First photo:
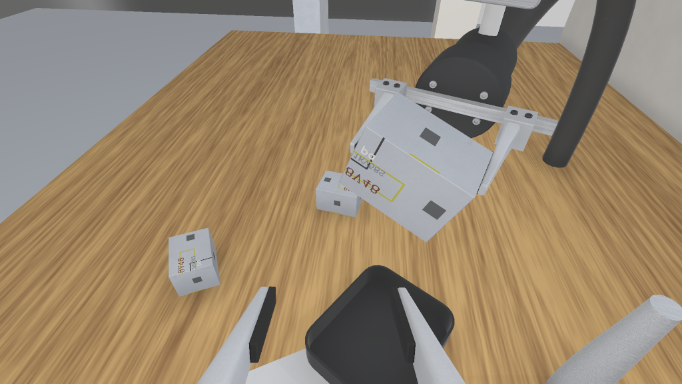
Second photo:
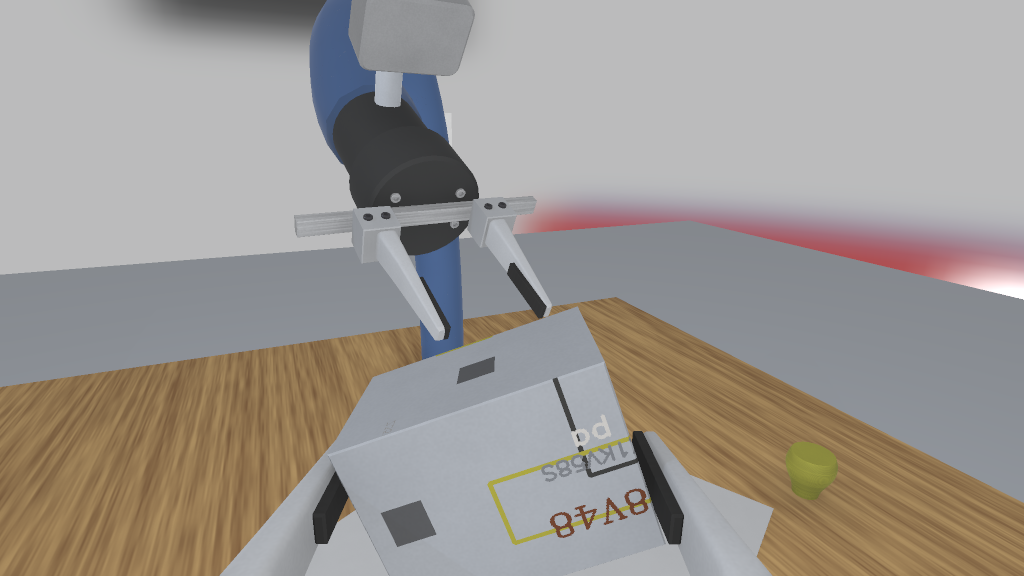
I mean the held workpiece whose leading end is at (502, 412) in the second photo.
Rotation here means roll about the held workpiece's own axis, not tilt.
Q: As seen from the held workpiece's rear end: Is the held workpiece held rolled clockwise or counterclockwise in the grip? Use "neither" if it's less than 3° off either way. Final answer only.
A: counterclockwise

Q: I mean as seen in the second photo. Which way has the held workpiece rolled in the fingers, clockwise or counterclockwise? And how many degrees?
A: counterclockwise, 21°

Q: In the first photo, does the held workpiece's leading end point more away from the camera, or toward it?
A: toward
